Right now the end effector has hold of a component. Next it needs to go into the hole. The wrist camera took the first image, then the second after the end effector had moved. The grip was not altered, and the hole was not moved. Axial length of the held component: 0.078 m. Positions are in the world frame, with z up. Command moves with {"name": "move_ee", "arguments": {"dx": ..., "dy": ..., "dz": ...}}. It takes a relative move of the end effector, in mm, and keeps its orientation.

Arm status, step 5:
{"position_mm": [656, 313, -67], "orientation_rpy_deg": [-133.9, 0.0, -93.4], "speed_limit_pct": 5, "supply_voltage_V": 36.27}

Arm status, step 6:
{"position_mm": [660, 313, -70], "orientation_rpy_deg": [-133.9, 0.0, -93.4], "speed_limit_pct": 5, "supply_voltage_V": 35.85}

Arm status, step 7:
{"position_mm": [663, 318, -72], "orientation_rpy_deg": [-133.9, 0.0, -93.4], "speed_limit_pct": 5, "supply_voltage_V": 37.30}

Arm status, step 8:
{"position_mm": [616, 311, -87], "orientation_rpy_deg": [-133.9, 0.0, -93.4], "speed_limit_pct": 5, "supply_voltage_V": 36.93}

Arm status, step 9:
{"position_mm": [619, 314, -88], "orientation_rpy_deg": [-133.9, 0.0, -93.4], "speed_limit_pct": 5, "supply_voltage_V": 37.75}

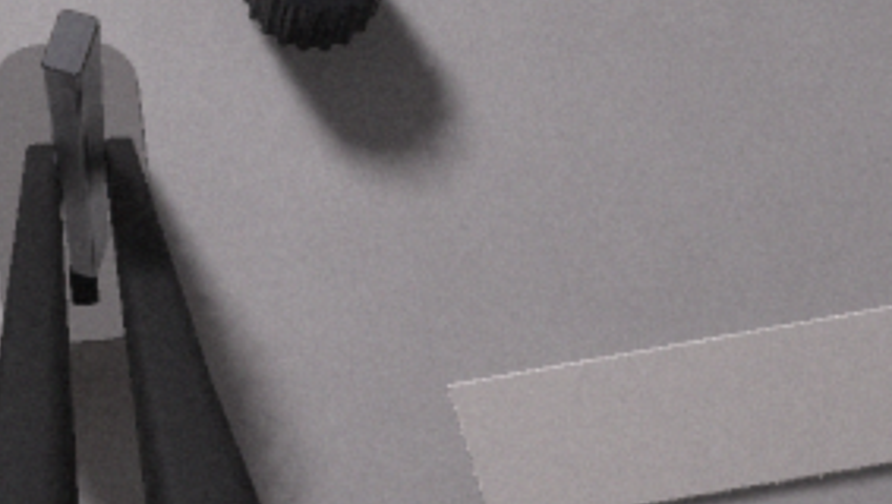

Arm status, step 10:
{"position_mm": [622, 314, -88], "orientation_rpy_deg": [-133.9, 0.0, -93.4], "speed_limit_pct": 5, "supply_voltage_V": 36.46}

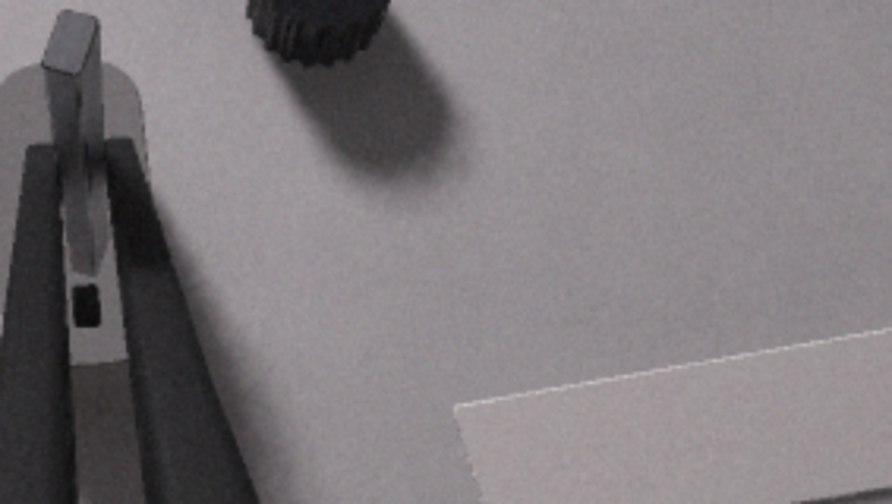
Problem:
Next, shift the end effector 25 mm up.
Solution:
{"name": "move_ee", "arguments": {"dx": 0, "dy": 0, "dz": 25}}

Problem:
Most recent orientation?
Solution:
[-133.9, 0.0, -93.4]
